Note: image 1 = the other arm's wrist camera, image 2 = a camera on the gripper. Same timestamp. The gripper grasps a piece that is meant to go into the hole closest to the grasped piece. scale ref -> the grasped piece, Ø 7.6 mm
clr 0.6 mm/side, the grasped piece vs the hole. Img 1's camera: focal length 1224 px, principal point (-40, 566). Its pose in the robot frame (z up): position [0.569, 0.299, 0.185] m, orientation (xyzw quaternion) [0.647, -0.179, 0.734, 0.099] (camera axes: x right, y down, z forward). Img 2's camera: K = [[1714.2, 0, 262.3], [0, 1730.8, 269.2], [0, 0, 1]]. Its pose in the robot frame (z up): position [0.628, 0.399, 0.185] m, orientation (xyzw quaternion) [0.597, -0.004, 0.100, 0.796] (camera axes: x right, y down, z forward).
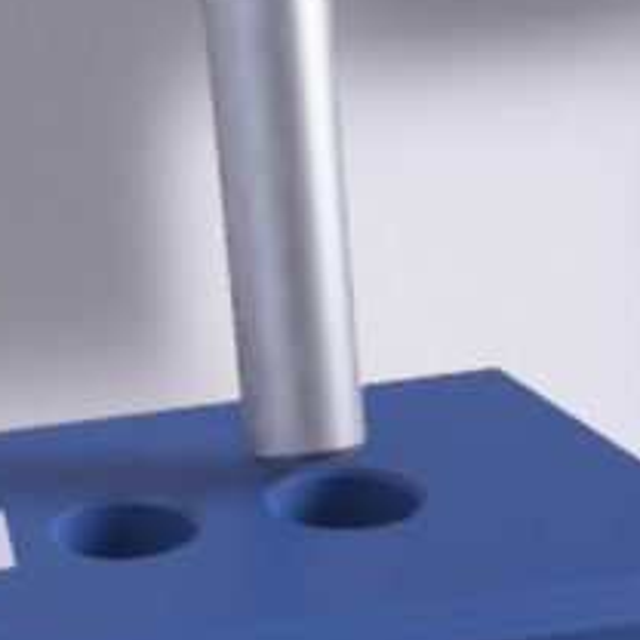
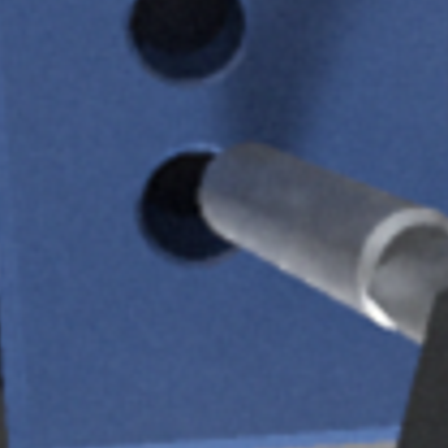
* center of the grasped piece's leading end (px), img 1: (305, 457)
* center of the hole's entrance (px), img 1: (344, 496)
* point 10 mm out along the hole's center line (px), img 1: (348, 344)
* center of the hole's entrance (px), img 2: (197, 206)
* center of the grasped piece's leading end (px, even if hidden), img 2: (243, 190)
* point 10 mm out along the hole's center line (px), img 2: (205, 235)
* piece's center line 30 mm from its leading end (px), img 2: (419, 272)
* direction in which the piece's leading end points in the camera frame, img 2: [-0.37, -0.21, 0.91]
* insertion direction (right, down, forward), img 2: [-0.10, -0.24, 0.97]
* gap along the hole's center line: 0.15 cm
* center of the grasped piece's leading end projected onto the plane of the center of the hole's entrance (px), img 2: (242, 186)
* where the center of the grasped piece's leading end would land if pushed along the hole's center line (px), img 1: (305, 478)

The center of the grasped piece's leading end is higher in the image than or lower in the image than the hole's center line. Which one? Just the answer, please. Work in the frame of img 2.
higher

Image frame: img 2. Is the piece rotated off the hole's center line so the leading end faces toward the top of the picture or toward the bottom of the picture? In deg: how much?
down, 1.2°

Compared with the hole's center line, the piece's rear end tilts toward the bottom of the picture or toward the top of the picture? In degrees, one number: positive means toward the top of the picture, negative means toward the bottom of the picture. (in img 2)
+1.2

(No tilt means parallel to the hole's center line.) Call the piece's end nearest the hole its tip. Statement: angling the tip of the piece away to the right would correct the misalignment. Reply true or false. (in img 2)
true

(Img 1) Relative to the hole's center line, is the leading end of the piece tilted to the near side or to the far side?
near side

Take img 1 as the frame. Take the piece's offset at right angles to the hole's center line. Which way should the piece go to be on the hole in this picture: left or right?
right
